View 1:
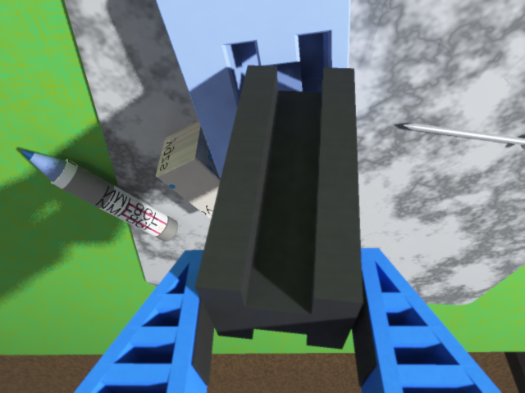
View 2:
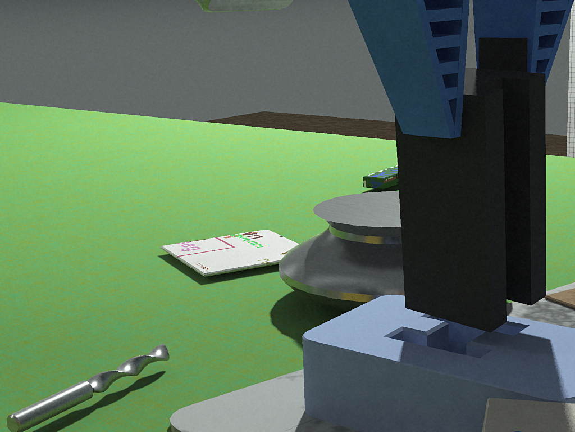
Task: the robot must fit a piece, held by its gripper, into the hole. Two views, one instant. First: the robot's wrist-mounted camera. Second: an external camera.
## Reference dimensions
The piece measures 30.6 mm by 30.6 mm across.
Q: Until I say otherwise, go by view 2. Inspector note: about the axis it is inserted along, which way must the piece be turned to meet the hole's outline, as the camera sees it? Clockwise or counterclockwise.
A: counterclockwise
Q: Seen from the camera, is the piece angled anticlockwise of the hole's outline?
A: No
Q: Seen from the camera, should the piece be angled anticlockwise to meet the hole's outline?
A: Yes
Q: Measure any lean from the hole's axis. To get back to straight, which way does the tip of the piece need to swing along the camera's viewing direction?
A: Toward the camera
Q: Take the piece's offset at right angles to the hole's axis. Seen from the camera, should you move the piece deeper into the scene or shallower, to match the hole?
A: Shallower
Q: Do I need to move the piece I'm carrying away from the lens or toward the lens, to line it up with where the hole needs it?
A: I need to move it toward the lens.
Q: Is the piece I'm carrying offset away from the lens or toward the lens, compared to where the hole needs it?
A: It's offset away from the lens.
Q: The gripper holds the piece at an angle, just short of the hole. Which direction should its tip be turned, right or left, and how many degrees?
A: Left, 1.9 degrees
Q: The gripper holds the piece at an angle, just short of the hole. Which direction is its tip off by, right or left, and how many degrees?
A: Right, 1.9 degrees
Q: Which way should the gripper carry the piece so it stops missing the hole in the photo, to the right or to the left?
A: It should carry it to the left.
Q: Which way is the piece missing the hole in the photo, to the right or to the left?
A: It's missing it to the right.
